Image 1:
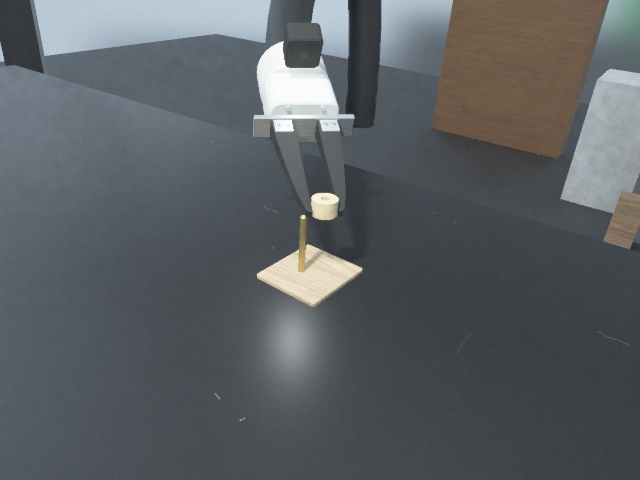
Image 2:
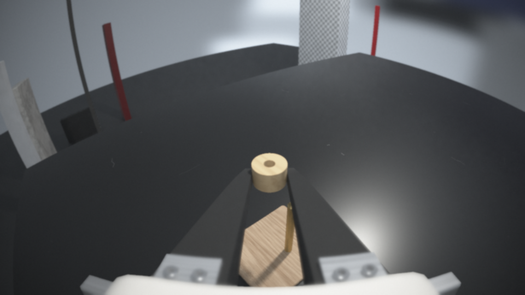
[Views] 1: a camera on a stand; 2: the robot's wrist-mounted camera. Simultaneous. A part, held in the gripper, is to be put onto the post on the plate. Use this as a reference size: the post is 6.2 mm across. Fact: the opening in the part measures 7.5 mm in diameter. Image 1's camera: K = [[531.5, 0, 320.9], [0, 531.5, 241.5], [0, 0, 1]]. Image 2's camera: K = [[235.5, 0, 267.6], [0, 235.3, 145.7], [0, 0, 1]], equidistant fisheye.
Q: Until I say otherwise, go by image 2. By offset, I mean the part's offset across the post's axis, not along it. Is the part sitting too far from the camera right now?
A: Yes
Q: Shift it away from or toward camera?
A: Toward
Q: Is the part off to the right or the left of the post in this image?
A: The left
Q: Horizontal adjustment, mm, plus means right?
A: 15.2 mm
